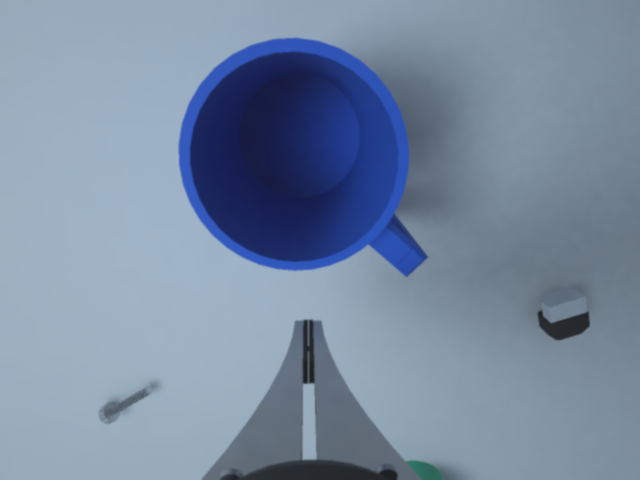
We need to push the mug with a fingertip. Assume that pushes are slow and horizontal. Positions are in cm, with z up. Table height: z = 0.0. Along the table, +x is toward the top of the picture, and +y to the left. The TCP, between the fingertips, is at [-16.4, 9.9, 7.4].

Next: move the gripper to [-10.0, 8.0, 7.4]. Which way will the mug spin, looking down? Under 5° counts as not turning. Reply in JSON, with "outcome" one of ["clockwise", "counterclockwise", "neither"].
{"outcome": "counterclockwise"}
